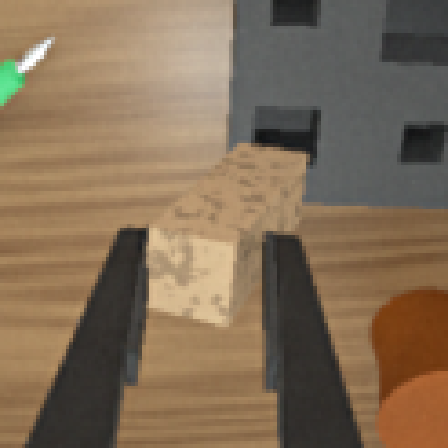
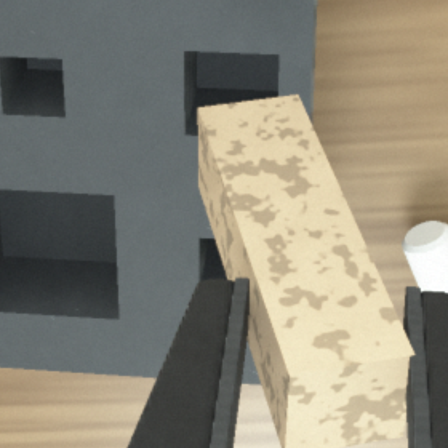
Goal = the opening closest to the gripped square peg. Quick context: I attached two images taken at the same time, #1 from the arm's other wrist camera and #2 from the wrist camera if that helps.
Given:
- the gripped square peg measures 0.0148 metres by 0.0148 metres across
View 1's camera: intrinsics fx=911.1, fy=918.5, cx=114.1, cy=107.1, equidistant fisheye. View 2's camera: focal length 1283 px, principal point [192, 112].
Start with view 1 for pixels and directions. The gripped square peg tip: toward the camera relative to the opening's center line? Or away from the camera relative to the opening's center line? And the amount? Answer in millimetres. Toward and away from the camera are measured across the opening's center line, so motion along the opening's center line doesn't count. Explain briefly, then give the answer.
View 1: tip at [270, 181], opening at [285, 137]
View 2: tip at [247, 140], opening at [230, 95]
Let g be the gap along the axis, d the offset away from view 1's camera, and s the offset to the right in view 1
s ≈ -4.1 mm
In view 1 it looks 8.9 mm out along the axis: 0.48 g + 0.88 d + 0.02 s = 8.9
In view 2 it looks 6.0 mm out along the axis: 0.45 g - 0.85 d + 0.28 s = 6.0
Solving: g = 17.3 mm, d = 0.8 mm
Final answer: away, 0.8 mm
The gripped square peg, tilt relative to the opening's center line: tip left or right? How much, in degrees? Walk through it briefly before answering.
Tip at [270, 181]
50 mm back along its center line: [188, 277]
If it were straight, that would be at [278, 339]
The difference has a component of 84.3 px left
At about 6.05 px/mm, that's 84.3 / 6.05 = 13.9 mm
Its tail end leans asin(13.9 / 50) = 16° that way, so its tip points right
Final answer: right, 16°
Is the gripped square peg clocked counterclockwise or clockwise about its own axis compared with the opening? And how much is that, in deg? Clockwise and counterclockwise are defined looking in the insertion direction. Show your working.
Across its tip, its midline runs from [237, 175] to [303, 187]
Matched to the opening, that would run from [237, 175] to [303, 187]
So it's rolled about 0°
Final answer: 0°
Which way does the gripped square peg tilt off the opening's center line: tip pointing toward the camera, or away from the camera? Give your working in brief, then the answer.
Tip at [270, 181]
50 mm back along its center line: [188, 277]
If it were straight, that would be at [278, 339]
The difference has a component of 54.6 px toward the camera
At about 4.71 px/mm, that's 54.6 / 4.71 = 11.6 mm
Its tail end leans asin(11.6 / 50) = 13° that way, so its tip points away from the camera
Final answer: away
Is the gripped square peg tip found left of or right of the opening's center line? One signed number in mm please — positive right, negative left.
-4.1
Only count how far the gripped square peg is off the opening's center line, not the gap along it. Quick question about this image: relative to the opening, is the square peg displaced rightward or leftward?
It's displaced leftward.
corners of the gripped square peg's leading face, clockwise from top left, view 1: [240, 142], [307, 154], [300, 220], [234, 207]
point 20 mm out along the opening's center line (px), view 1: [289, 183]
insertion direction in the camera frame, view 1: [0.12, -0.45, 0.88]
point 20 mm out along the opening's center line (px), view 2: [218, 156]
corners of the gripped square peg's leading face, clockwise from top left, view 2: [197, 107], [298, 94], [293, 172], [198, 185]
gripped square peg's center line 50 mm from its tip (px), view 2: [348, 407]
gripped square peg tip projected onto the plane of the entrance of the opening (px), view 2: [255, 89]
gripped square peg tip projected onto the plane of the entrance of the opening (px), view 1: [267, 141]
